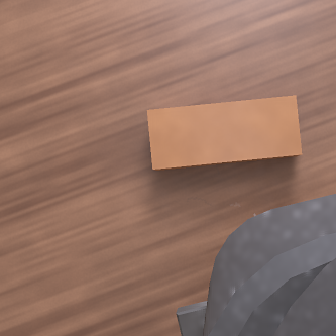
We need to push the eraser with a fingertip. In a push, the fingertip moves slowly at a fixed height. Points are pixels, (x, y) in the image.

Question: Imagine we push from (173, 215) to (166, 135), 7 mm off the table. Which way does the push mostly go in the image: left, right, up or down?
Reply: up

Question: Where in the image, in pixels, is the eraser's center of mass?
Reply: (224, 134)

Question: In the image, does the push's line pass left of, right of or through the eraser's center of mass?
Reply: Left of it

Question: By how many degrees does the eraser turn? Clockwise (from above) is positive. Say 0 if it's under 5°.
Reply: 24
